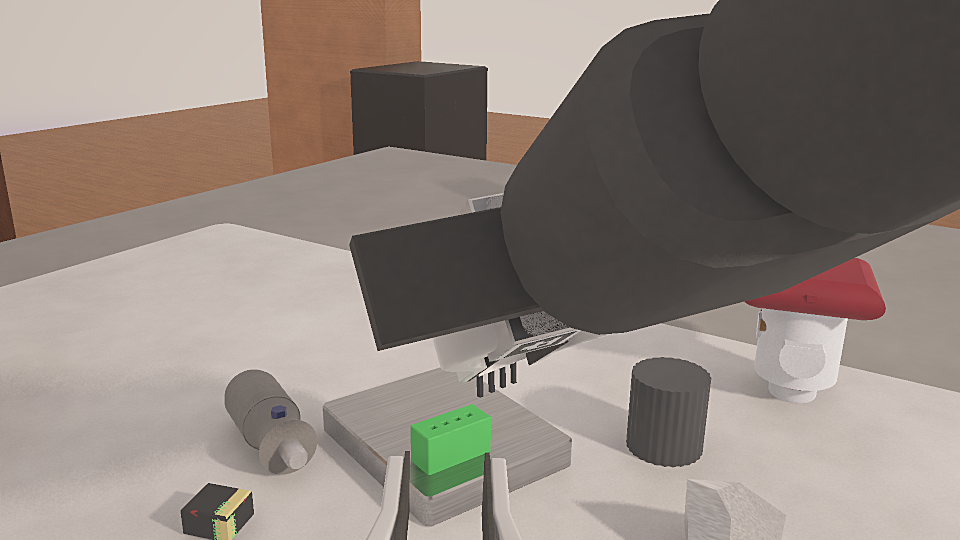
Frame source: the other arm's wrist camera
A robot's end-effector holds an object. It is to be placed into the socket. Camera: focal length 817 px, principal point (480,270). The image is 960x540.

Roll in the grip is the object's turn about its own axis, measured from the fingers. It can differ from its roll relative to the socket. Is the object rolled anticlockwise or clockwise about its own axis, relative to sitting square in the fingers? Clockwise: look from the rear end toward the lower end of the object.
anticlockwise

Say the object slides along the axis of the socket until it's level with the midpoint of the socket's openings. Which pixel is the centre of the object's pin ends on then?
(496,438)

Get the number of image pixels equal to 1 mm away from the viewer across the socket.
1.4

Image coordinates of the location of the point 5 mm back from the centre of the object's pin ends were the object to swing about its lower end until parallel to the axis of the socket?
(497,376)

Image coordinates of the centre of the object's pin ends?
(497,389)

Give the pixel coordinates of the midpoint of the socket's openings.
(451,420)

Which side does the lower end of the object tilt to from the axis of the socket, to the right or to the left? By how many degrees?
right, 2°

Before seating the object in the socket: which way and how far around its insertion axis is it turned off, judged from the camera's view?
counterclockwise 6°

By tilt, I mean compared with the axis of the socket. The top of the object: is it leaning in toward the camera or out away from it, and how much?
Out away from the camera, 3 degrees

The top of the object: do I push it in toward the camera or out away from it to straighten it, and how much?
In toward the camera, 3 degrees

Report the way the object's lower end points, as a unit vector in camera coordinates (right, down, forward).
[0.02, 0.96, 0.29]

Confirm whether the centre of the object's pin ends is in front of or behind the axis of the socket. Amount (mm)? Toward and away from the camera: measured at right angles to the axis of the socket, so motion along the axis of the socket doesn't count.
in front, 11.4 mm

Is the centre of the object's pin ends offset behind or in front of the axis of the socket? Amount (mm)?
in front, 11.4 mm
